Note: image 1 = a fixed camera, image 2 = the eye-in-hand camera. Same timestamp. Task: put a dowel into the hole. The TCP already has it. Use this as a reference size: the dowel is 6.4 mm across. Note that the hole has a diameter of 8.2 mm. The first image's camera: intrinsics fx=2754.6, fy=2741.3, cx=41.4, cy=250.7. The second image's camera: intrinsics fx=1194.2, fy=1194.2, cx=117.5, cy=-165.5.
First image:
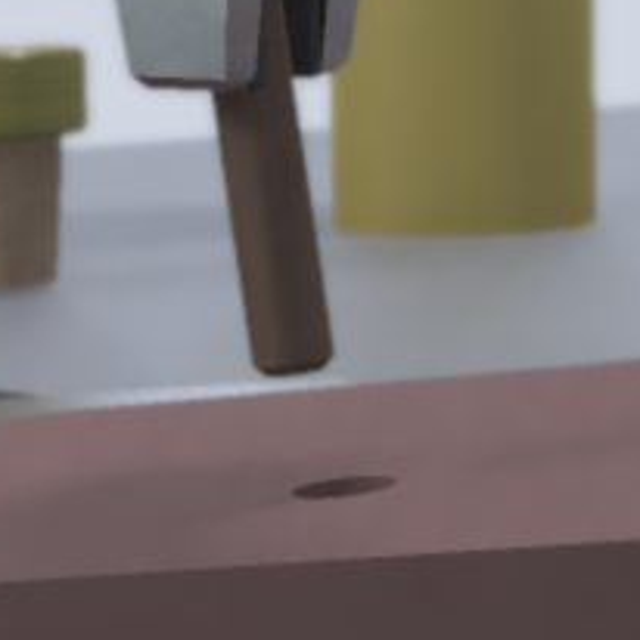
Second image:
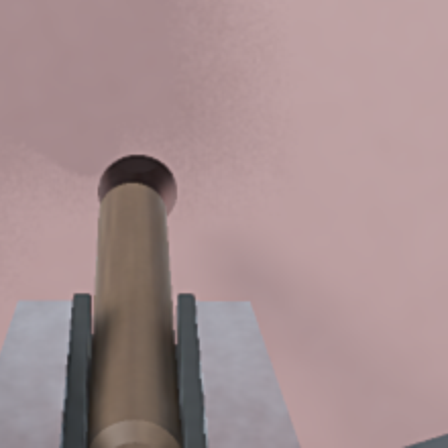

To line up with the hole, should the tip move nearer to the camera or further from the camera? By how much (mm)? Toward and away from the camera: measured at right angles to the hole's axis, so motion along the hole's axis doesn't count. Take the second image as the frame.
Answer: further, 3 mm
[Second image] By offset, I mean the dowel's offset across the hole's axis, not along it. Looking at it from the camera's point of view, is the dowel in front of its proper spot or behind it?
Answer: front
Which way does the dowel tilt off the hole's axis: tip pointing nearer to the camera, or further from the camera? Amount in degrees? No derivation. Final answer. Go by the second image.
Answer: further, 1.3°
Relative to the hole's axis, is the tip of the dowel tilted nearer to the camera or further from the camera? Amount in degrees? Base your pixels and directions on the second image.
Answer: further, 1.3°
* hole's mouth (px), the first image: (343, 487)
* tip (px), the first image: (295, 371)
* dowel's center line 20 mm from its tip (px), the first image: (256, 115)
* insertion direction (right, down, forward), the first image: [0.14, 0.99, 0.08]
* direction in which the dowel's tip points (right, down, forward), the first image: [0.15, 0.99, 0.06]
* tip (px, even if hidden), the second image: (132, 211)
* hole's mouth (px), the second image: (137, 191)
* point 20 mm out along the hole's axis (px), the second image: (138, 300)
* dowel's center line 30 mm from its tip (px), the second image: (134, 410)
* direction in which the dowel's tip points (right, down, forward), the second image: [0.01, -0.15, 0.99]
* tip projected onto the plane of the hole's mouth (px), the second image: (132, 167)
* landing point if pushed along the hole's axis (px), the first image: (310, 488)
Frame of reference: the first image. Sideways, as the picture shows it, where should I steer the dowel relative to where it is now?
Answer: Further right
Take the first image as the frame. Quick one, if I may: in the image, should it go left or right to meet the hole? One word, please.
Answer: right
